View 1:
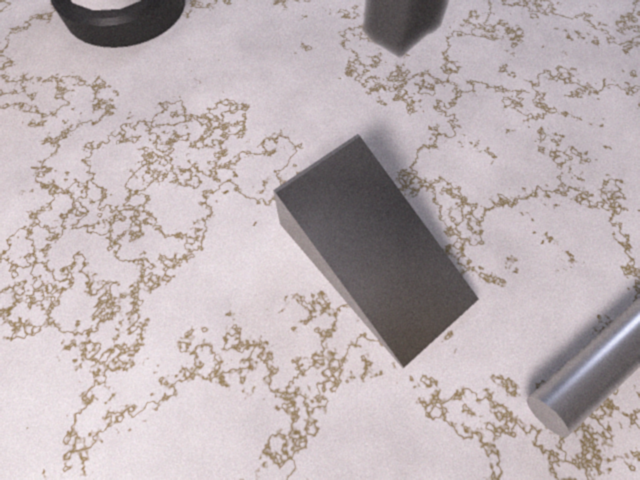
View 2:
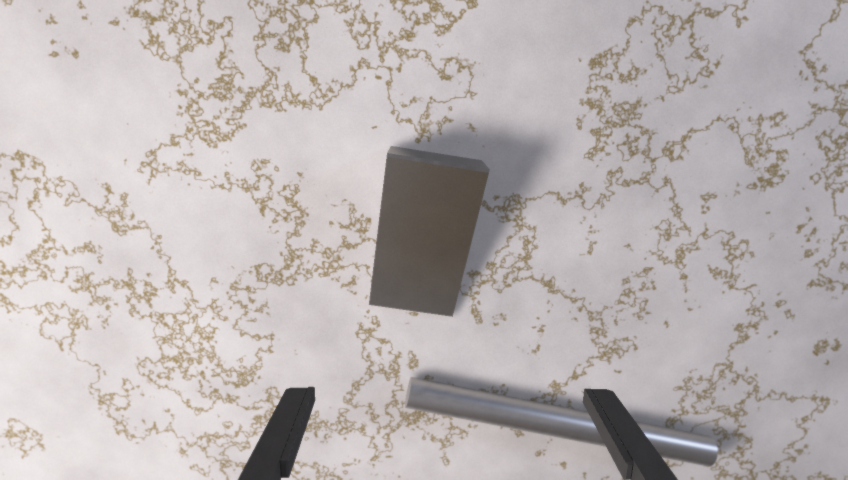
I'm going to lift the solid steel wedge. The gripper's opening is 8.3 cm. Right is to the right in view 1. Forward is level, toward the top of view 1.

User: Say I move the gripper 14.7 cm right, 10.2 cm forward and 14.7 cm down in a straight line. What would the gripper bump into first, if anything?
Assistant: Nothing
